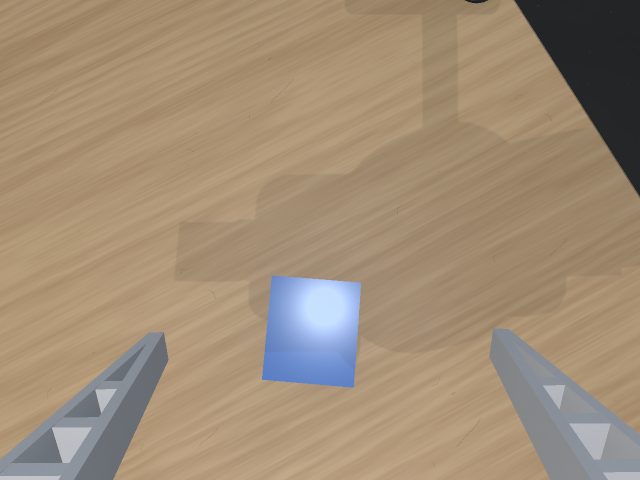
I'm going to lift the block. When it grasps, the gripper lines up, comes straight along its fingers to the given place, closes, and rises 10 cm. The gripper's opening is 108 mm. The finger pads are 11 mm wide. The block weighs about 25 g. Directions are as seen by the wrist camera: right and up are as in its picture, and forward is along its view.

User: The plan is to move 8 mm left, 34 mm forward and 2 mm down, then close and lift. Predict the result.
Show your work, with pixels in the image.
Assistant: Open fingertips: (174, 332) and (441, 329)
Their height above the table: 13 mm
Way in: clear.
The fingers overlap it by 10 mm from their tips.
Width at the pads: 36 mm
Once gripped, the pads press on it about 5° from head-on.
Weight: about 25 g
Center of mass: (312, 329)
The pads can hold that.
Answer: It's held firmly, and lifts cleanly.
